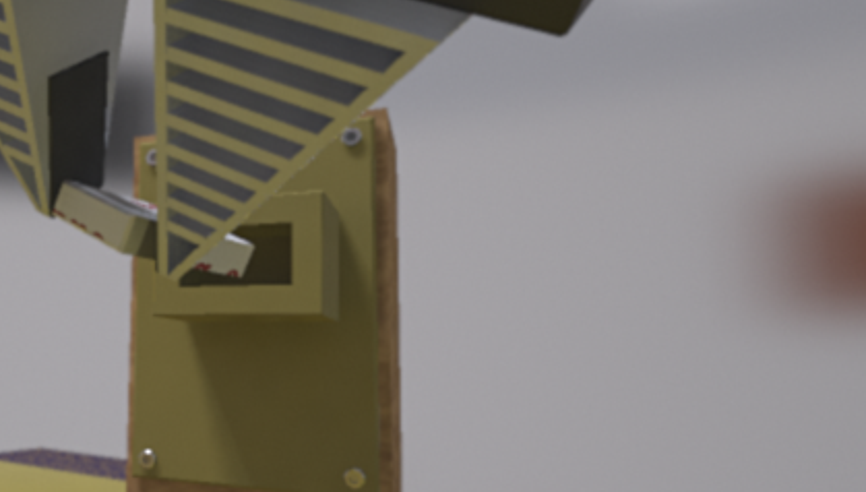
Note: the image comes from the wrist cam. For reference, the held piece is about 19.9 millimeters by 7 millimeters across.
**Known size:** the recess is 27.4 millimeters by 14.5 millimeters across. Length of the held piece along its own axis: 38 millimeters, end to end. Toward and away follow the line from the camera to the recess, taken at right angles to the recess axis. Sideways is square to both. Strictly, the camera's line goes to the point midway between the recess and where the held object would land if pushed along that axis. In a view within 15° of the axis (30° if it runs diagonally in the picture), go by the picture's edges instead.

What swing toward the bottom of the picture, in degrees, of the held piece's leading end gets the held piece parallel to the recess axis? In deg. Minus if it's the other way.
+8.4
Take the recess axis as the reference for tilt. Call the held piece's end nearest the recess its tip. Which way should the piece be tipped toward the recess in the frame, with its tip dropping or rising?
dropping
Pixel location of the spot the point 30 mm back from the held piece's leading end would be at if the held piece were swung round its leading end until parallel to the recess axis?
[163, 217]
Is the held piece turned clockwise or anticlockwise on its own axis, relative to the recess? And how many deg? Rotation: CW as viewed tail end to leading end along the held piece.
clockwise, 26.5°
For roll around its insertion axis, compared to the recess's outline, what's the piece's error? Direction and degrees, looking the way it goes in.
Clockwise 26.5°
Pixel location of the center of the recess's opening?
[233, 255]
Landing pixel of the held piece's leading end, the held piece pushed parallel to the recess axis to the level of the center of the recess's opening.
[233, 255]
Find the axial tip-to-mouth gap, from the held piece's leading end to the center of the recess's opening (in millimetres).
15 mm
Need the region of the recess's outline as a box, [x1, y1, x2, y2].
[178, 221, 292, 287]
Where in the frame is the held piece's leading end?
[214, 244]
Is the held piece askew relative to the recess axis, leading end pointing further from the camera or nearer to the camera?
nearer
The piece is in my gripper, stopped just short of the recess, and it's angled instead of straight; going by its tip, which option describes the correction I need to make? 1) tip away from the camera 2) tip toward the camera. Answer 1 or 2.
1
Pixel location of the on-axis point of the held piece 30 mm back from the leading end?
[120, 221]
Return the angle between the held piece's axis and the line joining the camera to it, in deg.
36.1°
